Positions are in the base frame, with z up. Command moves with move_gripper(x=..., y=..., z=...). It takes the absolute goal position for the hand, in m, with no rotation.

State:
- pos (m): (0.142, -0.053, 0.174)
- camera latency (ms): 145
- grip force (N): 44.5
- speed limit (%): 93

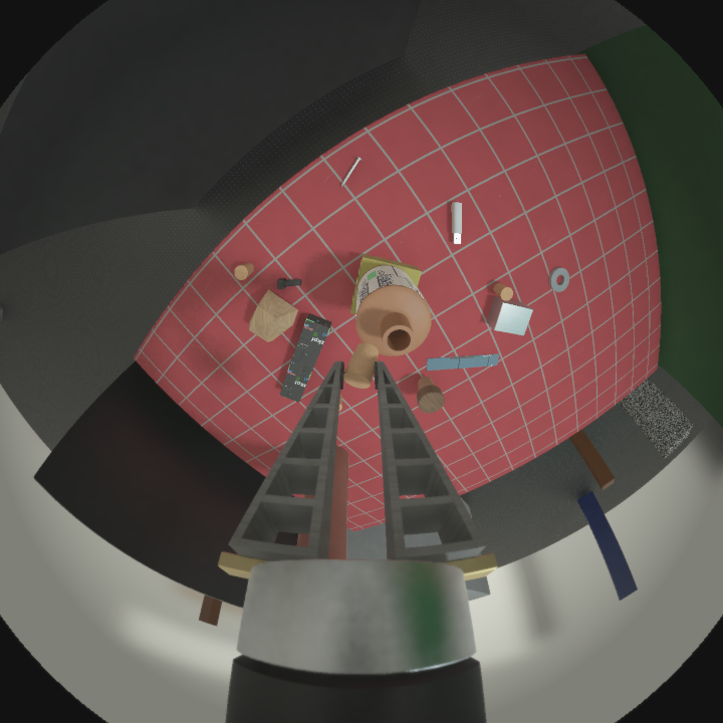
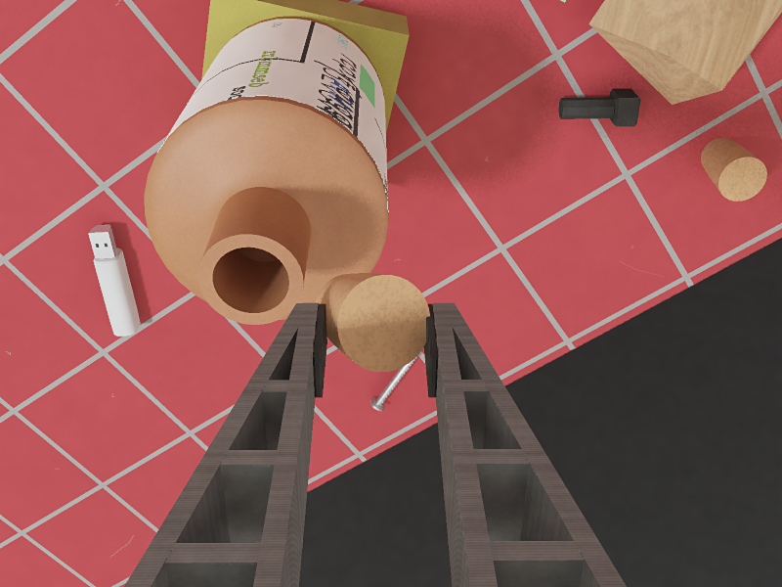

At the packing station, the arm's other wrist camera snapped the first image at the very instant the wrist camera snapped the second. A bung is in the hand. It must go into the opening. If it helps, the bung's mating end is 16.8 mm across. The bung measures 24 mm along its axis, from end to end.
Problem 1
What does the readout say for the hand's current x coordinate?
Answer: 0.142
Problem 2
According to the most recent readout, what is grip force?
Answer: 44.5 N
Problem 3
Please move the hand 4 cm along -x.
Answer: move_gripper(x=0.102, y=-0.053, z=0.174)
